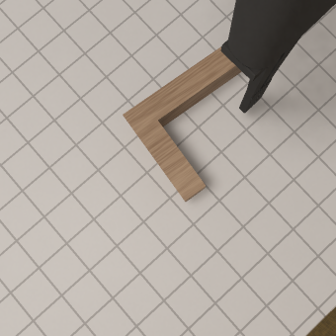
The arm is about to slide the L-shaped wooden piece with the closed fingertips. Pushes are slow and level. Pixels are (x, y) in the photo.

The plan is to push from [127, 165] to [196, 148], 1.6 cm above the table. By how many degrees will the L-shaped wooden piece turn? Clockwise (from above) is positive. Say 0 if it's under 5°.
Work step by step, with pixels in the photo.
In the photo, it goes mostly right.
The center of mass is at [182, 115].
The push's line passes below the center of mass.
Pushing right, below the center of mass, turns it counterclockwise.
Answer: -27
